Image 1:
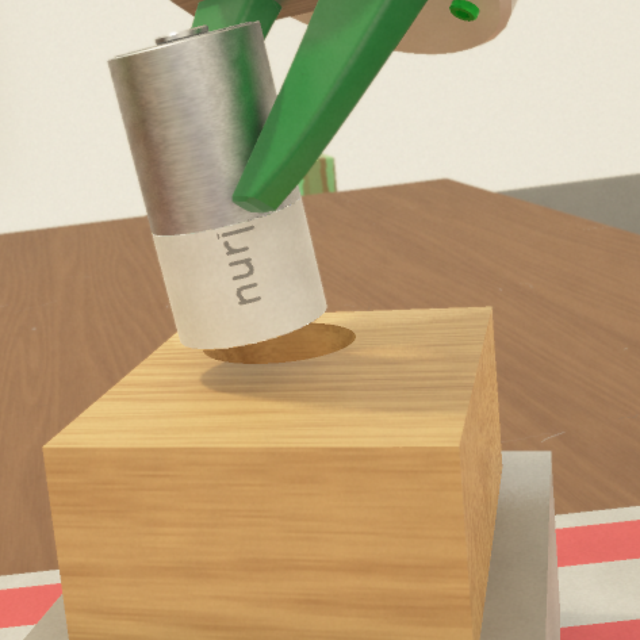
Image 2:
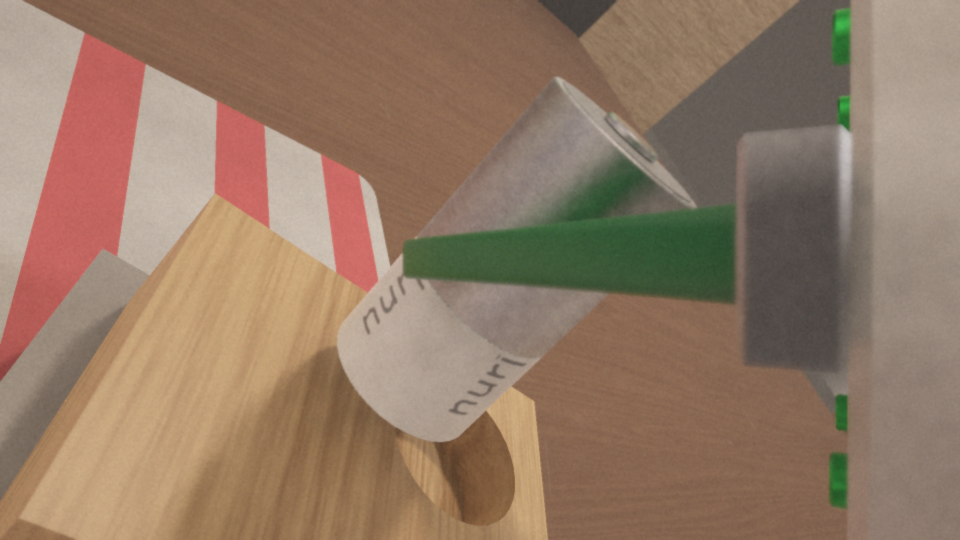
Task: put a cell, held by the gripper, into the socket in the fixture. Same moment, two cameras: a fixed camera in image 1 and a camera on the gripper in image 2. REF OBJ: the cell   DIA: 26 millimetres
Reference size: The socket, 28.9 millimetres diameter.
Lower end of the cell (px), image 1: [253, 324]
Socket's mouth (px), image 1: [279, 342]
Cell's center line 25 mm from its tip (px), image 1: [218, 185]
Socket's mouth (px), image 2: [458, 446]
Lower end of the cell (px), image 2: [404, 374]
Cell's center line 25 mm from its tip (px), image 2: [506, 268]
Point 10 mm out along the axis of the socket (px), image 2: [496, 419]
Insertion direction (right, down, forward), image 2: [-0.68, 0.59, 0.44]
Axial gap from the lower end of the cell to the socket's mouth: 8.4 mm
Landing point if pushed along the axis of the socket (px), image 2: [372, 400]
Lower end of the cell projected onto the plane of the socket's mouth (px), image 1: [258, 371]
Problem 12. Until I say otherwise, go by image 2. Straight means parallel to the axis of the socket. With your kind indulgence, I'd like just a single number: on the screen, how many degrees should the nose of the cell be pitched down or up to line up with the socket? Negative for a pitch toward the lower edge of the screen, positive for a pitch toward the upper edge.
+7°
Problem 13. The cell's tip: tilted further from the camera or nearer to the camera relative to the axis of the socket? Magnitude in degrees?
4° nearer
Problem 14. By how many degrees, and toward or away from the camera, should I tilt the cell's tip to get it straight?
4 degrees, away from the camera.
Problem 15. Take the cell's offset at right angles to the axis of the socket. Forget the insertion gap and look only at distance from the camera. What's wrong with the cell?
Too close to the camera.
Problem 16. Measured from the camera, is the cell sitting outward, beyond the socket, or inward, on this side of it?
Inward
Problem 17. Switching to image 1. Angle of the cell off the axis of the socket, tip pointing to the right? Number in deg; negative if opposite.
8
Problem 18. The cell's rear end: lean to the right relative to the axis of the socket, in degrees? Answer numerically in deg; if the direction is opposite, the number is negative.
-8
